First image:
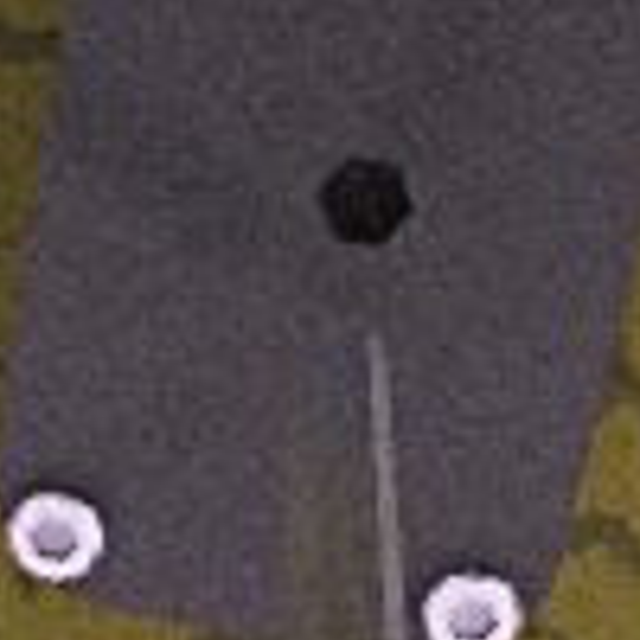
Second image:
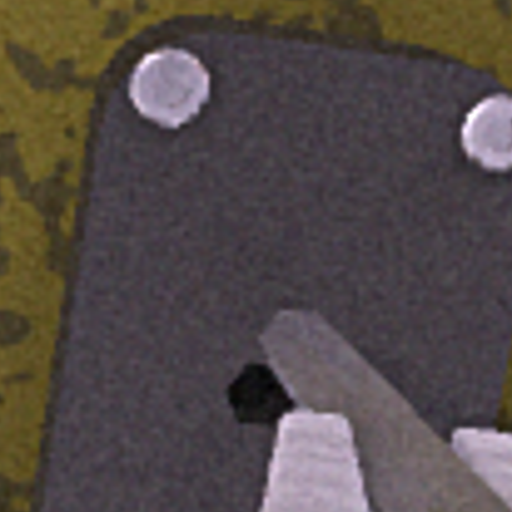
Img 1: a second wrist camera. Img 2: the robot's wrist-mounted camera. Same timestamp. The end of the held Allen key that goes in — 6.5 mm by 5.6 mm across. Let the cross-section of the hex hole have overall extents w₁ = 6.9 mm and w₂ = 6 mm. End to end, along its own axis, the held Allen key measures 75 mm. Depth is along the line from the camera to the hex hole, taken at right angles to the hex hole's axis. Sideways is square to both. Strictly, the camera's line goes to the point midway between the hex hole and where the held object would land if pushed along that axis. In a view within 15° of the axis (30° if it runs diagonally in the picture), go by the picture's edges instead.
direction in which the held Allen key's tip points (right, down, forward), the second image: [-0.02, -0.11, 0.99]

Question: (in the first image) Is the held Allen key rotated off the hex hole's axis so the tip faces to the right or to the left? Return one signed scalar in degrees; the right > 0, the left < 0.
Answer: -2
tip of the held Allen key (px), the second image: (294, 342)
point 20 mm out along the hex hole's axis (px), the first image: (363, 270)
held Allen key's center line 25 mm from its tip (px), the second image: (339, 395)
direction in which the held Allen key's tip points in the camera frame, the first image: [0.14, -0.42, 0.90]
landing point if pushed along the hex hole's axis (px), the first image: (338, 313)
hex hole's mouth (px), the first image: (364, 201)

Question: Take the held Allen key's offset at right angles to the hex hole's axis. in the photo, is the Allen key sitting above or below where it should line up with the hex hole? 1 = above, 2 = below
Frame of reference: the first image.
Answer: 2

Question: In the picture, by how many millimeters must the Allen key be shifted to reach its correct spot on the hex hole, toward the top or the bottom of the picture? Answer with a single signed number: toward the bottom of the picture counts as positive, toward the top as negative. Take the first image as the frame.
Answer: -8.0 mm
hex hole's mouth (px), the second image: (261, 395)
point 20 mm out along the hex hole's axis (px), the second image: (295, 468)
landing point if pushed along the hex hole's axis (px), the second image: (278, 313)

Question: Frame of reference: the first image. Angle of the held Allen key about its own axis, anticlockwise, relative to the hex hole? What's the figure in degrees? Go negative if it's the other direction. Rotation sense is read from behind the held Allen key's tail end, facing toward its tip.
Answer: +3
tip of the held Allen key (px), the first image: (336, 349)

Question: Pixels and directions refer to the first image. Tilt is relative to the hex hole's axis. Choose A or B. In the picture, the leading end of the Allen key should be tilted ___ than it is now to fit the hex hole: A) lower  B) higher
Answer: A

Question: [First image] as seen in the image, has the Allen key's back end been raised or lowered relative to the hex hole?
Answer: it's been lowered.
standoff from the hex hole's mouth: 9.6 mm
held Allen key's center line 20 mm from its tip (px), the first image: (339, 478)

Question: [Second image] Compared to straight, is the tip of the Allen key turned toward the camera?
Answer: No

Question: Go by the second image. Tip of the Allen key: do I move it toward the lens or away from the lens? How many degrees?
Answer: Toward the lens, 7°
